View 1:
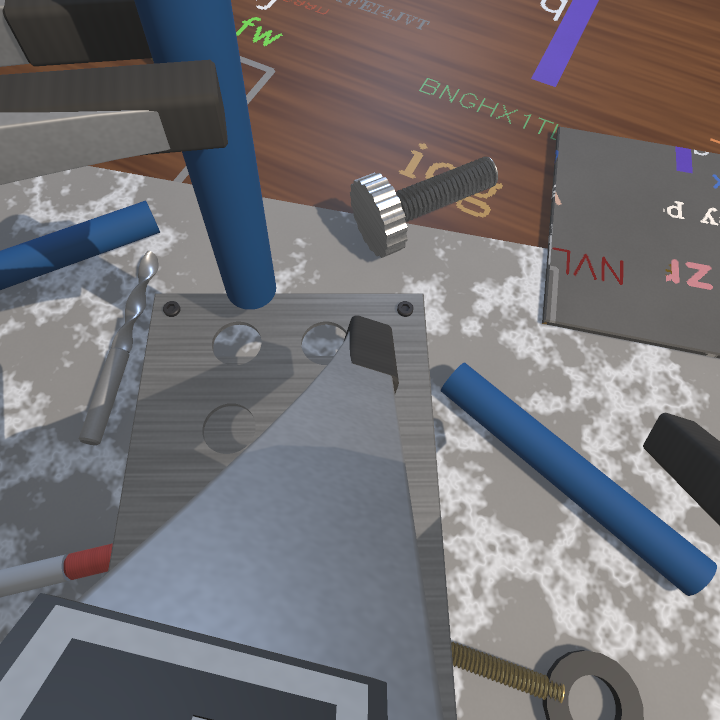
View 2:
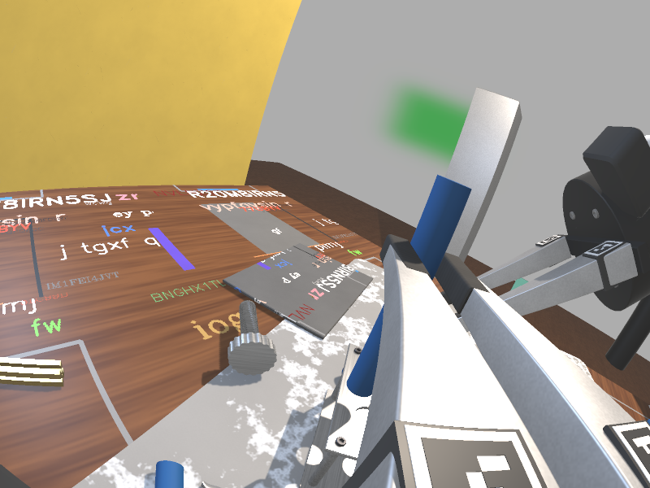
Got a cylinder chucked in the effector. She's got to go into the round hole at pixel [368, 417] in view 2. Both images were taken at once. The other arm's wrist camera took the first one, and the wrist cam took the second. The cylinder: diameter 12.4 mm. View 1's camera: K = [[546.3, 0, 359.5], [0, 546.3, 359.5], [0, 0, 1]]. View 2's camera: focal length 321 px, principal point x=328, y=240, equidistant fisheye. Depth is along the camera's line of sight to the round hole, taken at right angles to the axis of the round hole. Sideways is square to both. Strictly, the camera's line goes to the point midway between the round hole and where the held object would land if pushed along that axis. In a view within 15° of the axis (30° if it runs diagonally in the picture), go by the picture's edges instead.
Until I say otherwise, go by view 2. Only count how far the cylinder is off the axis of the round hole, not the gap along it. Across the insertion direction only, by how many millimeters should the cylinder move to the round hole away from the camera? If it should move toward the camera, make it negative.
-2.2 mm
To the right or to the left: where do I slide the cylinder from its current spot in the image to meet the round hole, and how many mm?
To the right, 10.1 mm
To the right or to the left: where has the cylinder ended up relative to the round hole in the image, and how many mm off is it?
To the left, 10.1 mm
